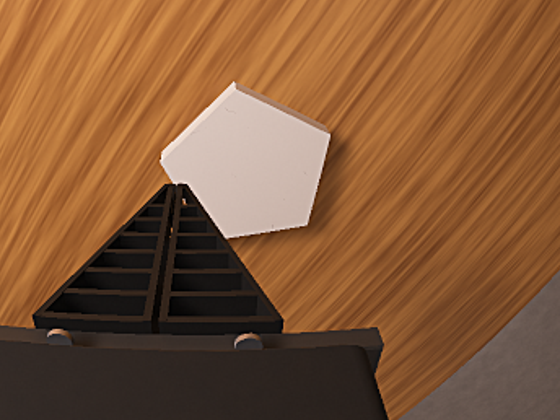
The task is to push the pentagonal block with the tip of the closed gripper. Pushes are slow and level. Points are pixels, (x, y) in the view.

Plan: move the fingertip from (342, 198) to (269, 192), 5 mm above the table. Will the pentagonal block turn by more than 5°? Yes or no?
Yes
